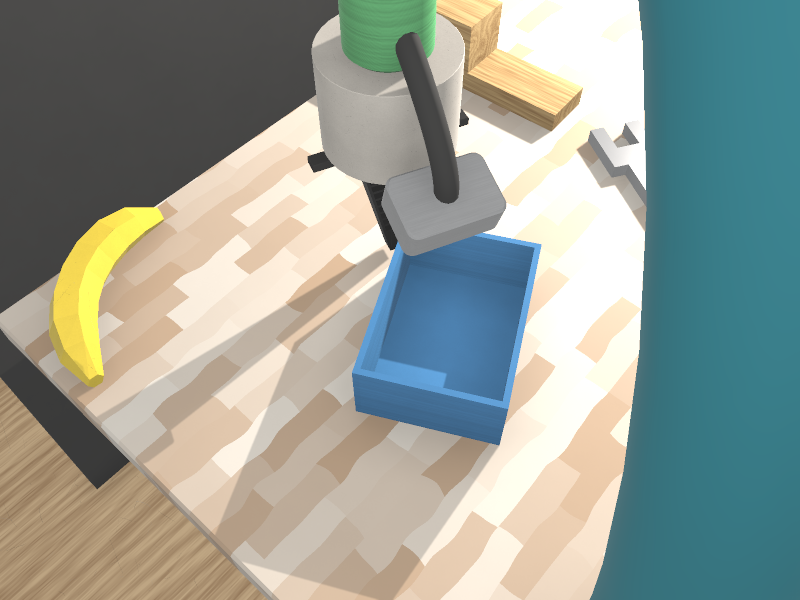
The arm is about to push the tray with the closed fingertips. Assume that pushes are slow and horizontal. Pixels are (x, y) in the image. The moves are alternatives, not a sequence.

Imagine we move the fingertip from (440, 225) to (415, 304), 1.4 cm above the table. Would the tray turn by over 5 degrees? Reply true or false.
true

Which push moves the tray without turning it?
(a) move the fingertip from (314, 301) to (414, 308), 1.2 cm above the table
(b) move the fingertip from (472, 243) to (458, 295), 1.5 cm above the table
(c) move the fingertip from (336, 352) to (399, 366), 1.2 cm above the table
(b)

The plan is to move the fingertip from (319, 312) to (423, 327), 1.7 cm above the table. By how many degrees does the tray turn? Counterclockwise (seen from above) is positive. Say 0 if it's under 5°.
0

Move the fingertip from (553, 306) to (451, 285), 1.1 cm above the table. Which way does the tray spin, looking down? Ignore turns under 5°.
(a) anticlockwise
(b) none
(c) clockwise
a

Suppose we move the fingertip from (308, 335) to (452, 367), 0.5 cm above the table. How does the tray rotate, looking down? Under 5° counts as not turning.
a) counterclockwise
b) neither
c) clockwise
a

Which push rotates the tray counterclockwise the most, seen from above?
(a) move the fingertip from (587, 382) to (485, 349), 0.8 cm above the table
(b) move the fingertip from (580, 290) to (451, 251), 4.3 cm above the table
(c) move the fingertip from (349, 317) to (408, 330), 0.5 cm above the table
(b)

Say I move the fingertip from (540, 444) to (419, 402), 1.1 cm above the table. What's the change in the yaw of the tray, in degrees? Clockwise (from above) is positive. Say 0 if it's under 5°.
36

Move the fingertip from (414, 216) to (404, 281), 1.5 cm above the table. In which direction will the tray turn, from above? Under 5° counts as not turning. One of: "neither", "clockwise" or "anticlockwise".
anticlockwise
